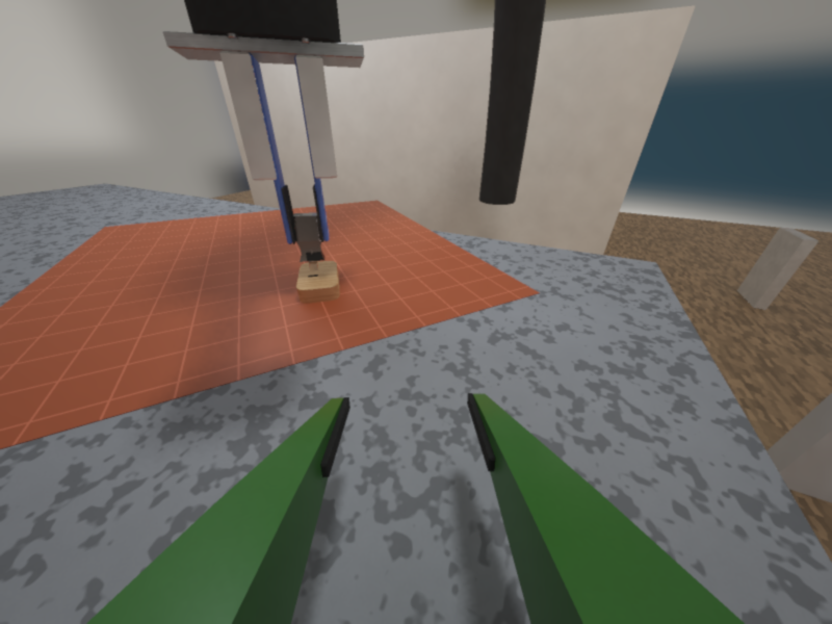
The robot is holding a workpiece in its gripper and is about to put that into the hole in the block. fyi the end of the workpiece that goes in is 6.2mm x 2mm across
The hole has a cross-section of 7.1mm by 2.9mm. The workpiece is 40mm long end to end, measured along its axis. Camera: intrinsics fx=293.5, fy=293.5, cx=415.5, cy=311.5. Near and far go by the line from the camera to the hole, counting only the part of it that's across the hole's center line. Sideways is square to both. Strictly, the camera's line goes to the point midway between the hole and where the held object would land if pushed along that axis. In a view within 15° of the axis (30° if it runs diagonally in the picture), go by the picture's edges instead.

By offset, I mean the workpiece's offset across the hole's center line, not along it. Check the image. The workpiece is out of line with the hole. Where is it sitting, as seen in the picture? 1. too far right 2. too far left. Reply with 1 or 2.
1
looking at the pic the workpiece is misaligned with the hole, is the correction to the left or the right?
to the left
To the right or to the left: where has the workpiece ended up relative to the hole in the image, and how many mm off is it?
To the right, 2 mm
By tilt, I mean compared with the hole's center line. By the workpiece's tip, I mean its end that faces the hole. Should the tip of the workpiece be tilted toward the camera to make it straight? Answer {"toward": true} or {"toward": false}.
{"toward": false}
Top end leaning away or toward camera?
away
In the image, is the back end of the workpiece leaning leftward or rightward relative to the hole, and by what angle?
Rightward, 2°
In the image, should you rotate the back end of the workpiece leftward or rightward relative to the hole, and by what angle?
Leftward, 2°
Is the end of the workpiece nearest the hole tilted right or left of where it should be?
left
